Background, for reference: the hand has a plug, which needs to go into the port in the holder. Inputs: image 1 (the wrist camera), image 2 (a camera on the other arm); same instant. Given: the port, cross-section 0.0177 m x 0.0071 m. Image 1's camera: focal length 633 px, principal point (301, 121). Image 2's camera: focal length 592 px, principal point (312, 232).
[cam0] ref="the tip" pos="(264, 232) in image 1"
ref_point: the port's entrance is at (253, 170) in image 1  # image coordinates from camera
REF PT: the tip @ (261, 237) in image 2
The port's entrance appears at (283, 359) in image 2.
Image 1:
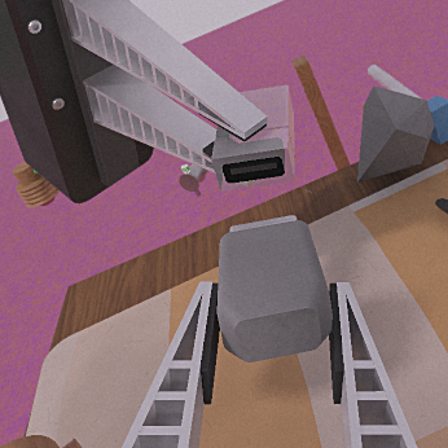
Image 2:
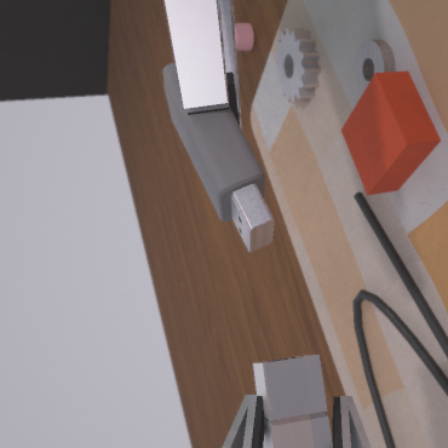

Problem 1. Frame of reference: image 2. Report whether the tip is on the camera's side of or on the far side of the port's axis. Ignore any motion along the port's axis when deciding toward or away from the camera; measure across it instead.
Far side

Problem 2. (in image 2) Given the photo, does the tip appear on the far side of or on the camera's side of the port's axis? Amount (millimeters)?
Far side, 4.3 mm

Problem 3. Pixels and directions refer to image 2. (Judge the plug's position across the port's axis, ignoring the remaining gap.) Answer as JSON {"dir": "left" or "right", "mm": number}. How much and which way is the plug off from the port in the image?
{"dir": "left", "mm": 1.4}

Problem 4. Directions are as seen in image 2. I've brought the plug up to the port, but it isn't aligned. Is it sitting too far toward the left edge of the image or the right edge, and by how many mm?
The left edge, 1.4 mm

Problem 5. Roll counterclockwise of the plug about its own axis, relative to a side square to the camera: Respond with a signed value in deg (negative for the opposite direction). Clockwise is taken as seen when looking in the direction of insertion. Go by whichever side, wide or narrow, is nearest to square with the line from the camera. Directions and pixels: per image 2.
9

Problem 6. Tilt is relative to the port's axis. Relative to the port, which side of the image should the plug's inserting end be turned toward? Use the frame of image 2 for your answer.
Left

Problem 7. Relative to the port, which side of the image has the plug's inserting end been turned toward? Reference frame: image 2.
Right

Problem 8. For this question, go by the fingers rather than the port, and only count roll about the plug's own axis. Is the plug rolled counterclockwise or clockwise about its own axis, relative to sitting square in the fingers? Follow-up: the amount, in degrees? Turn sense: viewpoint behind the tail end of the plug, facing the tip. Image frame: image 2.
Counterclockwise, 9 deg

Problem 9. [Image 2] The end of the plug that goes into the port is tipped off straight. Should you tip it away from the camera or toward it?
away
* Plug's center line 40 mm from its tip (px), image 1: (275, 313)
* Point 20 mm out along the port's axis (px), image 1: (249, 214)
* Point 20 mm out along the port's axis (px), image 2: (271, 270)
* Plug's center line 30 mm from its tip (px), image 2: (209, 134)
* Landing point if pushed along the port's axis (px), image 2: (277, 359)
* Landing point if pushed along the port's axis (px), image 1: (267, 165)

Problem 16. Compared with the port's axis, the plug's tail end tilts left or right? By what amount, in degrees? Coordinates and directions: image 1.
Right, 4 deg

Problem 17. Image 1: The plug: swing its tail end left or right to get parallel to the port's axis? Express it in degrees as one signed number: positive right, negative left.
-4
